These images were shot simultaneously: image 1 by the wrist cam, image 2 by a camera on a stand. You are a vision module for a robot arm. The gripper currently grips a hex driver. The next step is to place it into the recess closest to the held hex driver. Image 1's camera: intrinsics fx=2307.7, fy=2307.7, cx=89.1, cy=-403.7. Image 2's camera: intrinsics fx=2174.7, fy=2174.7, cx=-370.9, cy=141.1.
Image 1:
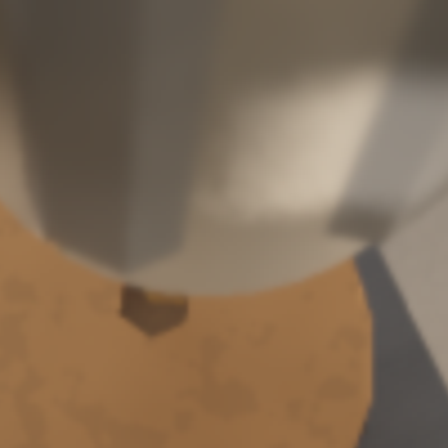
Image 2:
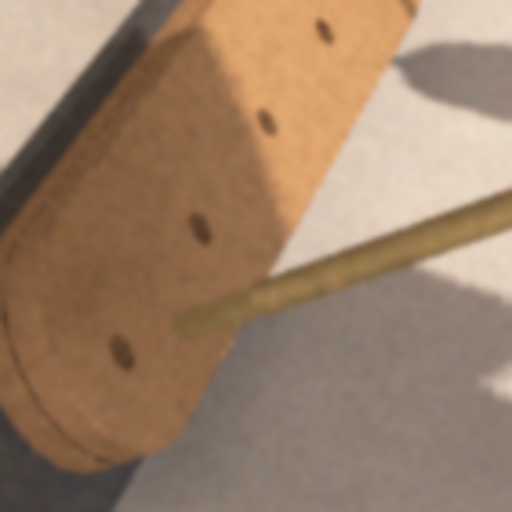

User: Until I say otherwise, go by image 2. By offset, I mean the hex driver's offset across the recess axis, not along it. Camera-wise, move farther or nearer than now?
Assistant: Farther
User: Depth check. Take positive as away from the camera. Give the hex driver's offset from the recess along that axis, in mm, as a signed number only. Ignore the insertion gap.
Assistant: -1
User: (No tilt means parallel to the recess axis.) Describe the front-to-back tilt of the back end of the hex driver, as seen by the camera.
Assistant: Leaning toward the camera
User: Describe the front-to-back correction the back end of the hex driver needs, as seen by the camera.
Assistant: Leaning away from the camera
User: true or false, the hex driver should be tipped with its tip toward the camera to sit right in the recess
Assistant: true
